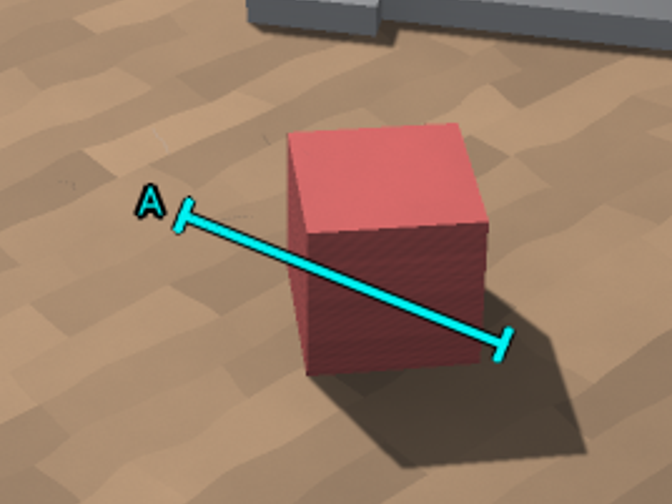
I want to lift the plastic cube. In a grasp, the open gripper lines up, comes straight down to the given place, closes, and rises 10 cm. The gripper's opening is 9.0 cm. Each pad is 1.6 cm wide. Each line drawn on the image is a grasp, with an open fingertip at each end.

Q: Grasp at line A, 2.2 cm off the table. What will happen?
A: It slips out as the fingers close.
